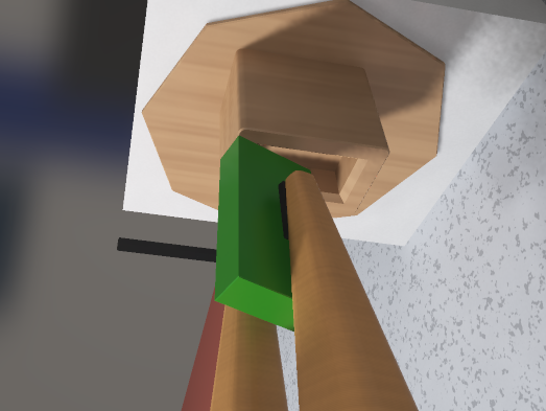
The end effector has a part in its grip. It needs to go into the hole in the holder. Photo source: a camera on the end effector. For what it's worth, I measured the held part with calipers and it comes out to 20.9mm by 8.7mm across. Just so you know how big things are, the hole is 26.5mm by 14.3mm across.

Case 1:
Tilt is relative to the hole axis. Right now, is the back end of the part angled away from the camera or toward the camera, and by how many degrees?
Toward the camera, 6 degrees
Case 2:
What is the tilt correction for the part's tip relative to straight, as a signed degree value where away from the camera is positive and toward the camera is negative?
-6°
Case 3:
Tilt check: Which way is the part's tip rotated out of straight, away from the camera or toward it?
The tip is rotated 6° away from the camera.
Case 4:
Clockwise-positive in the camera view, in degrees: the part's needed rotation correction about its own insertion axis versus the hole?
-19°
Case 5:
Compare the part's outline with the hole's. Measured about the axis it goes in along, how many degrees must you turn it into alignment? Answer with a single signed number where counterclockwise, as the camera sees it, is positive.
+19 degrees
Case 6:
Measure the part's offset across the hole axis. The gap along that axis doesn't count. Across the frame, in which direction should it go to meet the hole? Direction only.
right
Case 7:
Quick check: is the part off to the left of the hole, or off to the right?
It's off to the left.
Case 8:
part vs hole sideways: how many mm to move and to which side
9 mm, right
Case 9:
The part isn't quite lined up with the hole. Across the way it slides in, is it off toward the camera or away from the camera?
toward
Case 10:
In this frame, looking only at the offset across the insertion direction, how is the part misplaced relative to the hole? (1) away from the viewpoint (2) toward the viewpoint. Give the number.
2
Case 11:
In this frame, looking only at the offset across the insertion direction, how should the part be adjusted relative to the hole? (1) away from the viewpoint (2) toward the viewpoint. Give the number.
1
